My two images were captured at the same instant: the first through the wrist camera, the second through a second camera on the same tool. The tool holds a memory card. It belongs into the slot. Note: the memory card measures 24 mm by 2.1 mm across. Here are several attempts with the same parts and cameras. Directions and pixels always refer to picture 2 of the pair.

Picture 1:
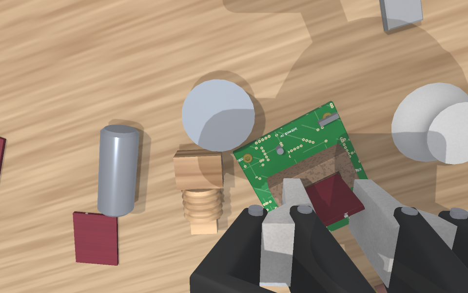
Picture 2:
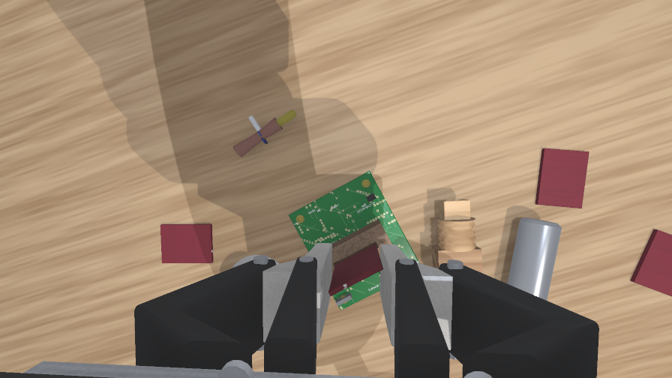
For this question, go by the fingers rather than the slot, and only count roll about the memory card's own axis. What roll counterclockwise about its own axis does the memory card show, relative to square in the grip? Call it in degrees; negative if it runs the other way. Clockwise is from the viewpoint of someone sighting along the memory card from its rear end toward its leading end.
29

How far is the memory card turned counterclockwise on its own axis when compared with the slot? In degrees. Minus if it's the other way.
0

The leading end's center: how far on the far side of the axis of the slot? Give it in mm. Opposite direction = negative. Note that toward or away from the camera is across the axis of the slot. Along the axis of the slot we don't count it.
0.2

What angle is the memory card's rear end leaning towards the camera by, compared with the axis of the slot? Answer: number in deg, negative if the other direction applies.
0
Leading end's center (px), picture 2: (356, 256)
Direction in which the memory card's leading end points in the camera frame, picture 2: [0.05, -0.04, 1.00]

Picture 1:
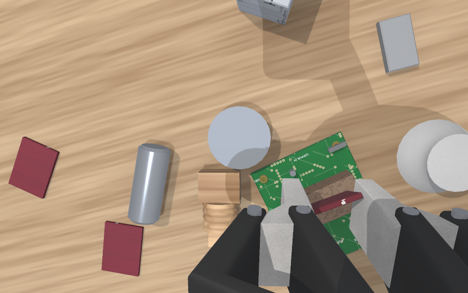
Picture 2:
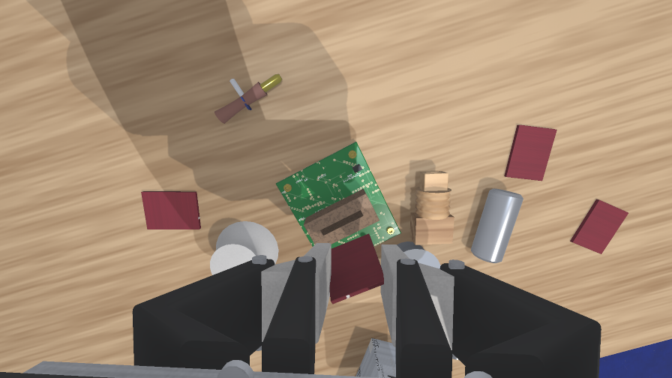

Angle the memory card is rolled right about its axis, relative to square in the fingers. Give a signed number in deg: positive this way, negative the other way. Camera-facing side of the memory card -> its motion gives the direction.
-21

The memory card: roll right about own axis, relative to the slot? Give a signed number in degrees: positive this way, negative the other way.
4

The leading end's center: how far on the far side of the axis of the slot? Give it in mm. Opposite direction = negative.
6.5

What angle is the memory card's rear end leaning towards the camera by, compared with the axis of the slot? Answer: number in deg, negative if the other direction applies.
-14
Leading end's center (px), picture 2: (348, 243)
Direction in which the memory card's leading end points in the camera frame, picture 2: [-0.12, -0.43, 0.90]

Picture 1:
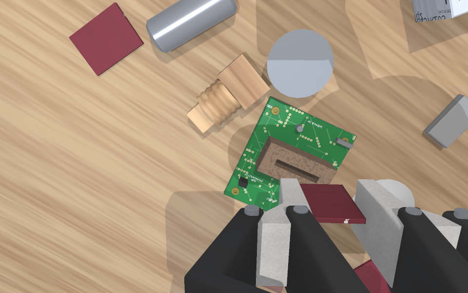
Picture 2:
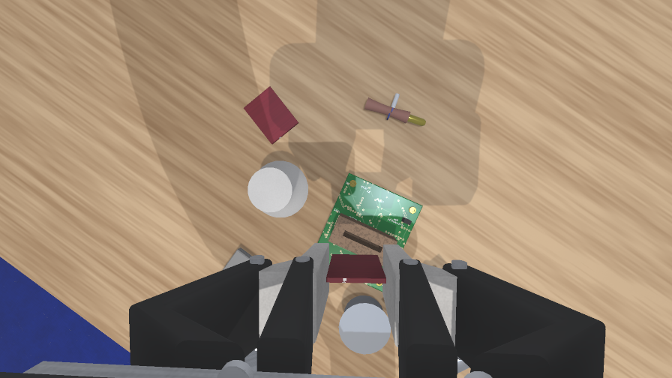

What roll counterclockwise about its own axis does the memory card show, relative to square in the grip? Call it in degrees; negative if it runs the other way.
0

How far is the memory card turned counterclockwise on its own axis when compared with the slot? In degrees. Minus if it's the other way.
24

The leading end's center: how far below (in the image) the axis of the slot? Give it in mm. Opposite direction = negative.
2.4

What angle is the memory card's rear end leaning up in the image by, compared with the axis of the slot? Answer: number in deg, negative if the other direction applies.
-1
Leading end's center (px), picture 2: (354, 256)
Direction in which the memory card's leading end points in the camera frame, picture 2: [0.03, -0.03, 1.00]

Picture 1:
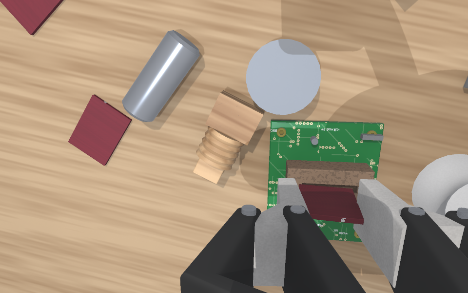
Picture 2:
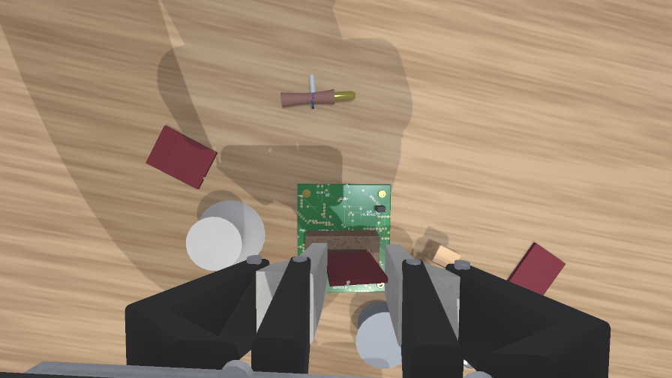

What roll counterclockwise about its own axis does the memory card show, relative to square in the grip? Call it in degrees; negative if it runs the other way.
0

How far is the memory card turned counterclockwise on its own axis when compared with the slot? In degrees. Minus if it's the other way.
0

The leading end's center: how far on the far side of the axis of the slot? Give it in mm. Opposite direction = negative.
0.7

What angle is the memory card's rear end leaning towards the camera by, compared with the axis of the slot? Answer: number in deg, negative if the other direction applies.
-2
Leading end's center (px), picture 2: (346, 254)
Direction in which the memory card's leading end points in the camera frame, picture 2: [-0.15, -0.09, 0.98]
